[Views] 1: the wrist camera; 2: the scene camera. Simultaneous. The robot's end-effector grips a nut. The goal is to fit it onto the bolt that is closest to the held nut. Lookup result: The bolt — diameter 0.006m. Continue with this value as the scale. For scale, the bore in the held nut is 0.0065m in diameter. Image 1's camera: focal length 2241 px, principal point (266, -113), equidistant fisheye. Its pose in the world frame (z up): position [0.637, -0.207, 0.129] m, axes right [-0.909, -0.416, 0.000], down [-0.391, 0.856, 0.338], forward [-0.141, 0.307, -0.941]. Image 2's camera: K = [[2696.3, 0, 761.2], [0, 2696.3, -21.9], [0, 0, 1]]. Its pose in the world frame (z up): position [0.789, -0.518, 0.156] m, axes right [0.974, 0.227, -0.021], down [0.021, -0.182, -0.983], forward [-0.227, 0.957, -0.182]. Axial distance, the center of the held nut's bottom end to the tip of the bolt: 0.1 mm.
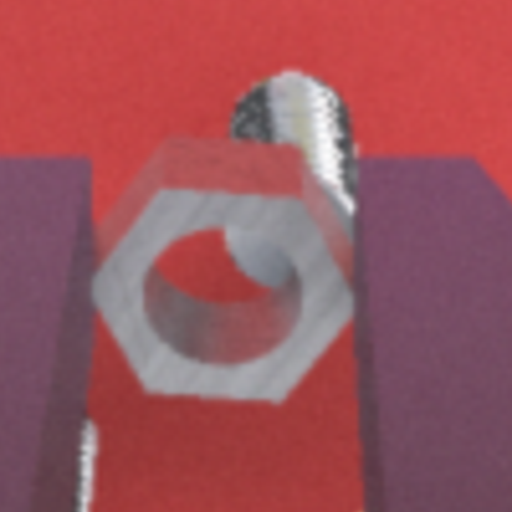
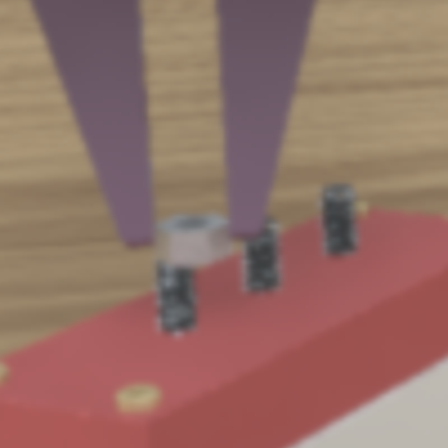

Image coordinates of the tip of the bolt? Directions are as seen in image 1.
(293, 236)
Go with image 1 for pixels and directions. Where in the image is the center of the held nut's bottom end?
(224, 237)
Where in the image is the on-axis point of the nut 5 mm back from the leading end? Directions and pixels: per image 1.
(222, 296)
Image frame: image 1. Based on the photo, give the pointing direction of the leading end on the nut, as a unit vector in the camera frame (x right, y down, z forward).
[0.00, -0.34, 0.94]
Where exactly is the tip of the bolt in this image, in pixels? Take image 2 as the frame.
(173, 259)
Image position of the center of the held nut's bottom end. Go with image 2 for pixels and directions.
(194, 257)
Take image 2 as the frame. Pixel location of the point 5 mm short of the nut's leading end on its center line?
(192, 224)
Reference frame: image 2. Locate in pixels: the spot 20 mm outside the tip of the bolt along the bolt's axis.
(165, 126)
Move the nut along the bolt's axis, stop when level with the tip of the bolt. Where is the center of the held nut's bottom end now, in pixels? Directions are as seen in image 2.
(194, 258)
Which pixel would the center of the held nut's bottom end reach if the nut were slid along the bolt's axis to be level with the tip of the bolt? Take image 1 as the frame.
(224, 235)
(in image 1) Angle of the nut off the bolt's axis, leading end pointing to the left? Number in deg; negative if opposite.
0
